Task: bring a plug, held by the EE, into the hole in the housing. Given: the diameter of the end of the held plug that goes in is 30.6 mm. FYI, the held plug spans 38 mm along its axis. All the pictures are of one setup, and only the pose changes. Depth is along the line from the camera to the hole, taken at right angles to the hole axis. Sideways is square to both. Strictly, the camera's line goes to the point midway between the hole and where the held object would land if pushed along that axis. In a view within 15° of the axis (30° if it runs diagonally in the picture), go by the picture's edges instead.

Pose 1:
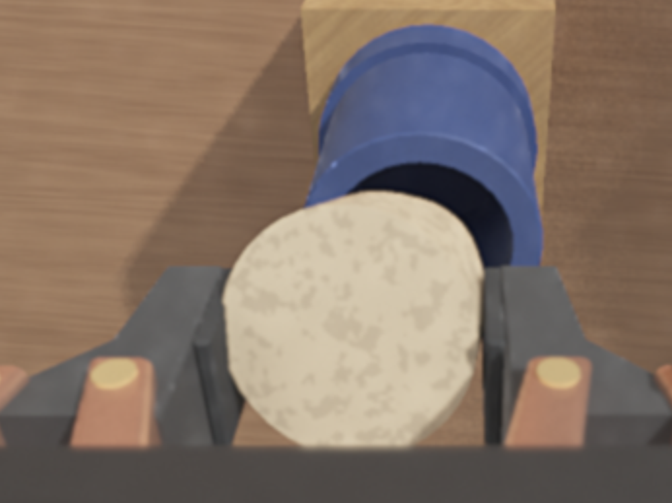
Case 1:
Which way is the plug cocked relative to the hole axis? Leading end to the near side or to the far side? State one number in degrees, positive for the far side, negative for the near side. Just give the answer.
18
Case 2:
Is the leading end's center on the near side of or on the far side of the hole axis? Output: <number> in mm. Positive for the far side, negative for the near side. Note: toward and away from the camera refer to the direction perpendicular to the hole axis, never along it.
2.0
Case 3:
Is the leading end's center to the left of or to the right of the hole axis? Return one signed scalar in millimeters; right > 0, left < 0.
-2.1
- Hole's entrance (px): (421, 247)
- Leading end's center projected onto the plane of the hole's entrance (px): (408, 256)
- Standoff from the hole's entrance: 4.8 mm

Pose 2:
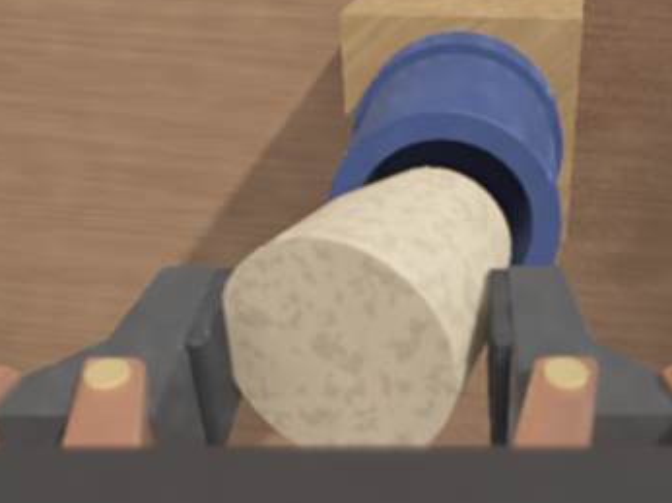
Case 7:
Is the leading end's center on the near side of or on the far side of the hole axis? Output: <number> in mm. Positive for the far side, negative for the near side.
-2.2
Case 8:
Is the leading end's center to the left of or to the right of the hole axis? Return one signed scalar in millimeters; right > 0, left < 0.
-0.5
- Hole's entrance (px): (443, 225)
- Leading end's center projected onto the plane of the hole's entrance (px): (442, 213)
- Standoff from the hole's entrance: 11.1 mm

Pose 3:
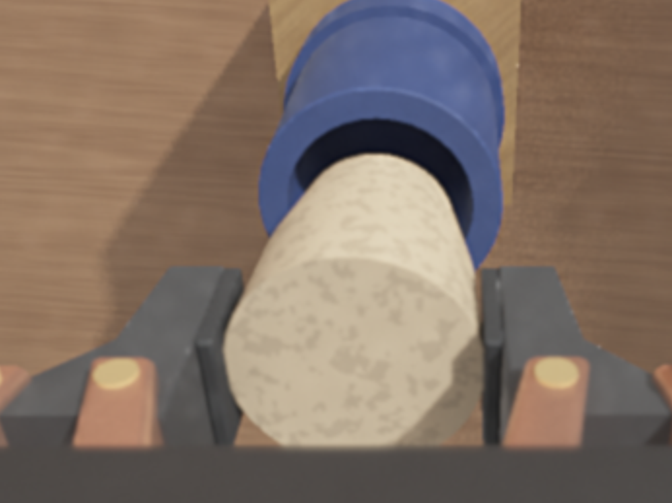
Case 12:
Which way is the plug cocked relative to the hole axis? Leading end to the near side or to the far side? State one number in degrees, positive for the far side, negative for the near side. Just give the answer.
0
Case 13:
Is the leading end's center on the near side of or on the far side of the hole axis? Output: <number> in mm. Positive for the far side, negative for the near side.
0.0
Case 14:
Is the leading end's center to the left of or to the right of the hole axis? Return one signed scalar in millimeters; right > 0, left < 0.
0.0
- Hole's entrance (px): (380, 206)
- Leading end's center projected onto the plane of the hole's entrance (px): (380, 206)
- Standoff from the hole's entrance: 6.5 mm

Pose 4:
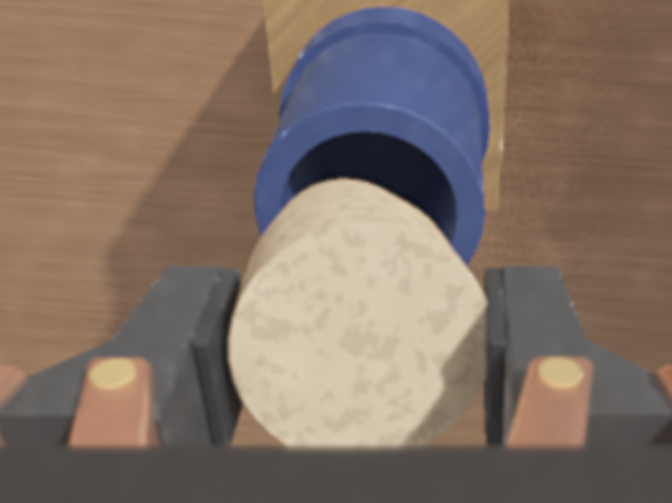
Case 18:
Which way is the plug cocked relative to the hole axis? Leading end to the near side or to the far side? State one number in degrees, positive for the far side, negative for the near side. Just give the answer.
13
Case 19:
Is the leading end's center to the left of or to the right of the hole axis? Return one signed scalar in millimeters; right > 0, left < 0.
-2.9
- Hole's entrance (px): (369, 214)
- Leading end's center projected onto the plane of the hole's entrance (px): (353, 212)
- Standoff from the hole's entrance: 14.3 mm

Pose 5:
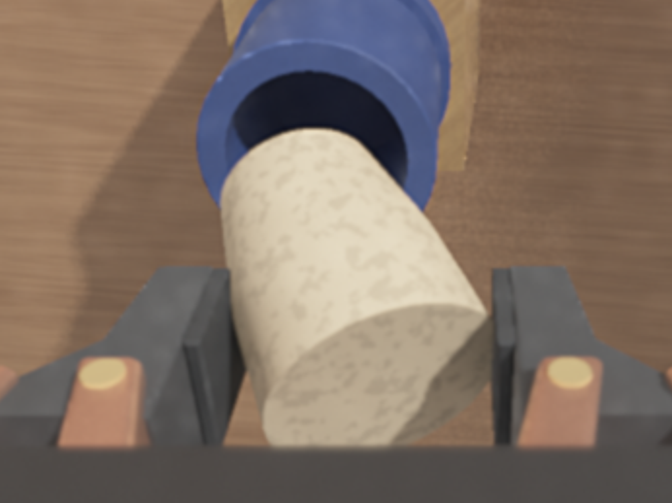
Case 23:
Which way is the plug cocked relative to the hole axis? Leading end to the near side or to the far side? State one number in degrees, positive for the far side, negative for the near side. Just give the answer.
-9
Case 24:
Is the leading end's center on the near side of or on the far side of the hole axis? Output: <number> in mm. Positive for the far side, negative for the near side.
-1.8
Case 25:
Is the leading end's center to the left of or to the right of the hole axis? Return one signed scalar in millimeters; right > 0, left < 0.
-0.9
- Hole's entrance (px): (317, 160)
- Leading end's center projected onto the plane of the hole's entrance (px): (314, 148)
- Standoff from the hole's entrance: 17.1 mm
